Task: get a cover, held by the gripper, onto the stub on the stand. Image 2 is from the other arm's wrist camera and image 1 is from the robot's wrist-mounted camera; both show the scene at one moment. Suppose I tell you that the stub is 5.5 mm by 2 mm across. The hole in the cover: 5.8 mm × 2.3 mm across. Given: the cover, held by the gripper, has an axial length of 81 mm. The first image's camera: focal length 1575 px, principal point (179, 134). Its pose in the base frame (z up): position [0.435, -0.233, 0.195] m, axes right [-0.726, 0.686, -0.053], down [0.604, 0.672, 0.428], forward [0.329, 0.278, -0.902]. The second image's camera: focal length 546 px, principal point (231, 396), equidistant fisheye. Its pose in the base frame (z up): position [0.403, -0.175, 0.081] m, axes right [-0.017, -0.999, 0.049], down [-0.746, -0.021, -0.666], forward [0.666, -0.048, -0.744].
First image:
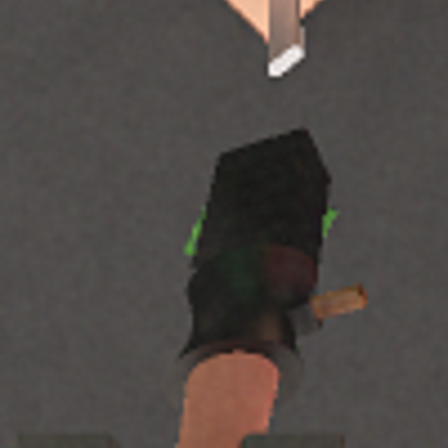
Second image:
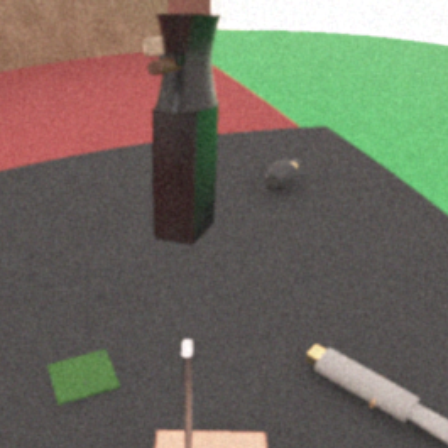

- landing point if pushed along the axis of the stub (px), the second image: (185, 340)
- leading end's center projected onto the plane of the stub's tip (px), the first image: (274, 74)

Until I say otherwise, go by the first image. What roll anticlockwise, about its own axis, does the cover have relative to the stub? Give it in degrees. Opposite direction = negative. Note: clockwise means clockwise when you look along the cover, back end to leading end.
-19

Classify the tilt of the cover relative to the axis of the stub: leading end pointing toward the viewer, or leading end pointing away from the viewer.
toward
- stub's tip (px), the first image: (285, 61)

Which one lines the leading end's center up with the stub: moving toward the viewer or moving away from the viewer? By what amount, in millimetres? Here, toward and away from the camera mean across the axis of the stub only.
toward, 1.9 mm
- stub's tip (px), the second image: (187, 348)

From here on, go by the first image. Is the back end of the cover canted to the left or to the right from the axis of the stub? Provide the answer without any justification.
left

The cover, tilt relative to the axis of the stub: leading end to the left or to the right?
right
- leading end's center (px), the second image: (184, 231)
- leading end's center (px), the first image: (274, 166)
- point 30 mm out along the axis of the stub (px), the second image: (186, 226)
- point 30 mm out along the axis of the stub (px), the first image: (287, 161)
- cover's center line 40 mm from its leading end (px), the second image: (189, 11)
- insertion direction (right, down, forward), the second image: [-0.05, 0.67, 0.74]
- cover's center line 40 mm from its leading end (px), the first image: (232, 383)

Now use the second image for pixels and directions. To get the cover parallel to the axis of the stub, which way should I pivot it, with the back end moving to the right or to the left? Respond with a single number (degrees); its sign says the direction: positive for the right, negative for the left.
-1
